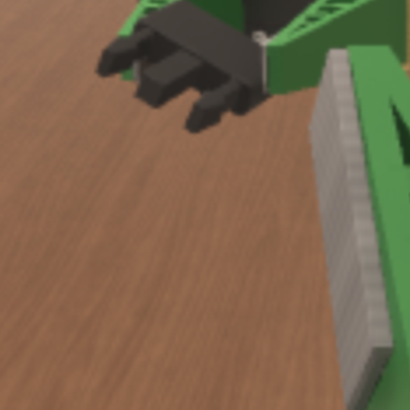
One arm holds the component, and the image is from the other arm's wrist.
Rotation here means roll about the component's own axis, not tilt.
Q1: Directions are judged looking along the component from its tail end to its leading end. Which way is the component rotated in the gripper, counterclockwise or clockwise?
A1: Counterclockwise
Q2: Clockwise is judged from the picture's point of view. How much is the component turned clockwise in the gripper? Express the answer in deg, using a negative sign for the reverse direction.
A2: 27
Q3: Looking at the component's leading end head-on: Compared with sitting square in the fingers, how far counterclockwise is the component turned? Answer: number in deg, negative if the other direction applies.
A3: -27
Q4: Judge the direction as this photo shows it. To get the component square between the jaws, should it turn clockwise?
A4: No
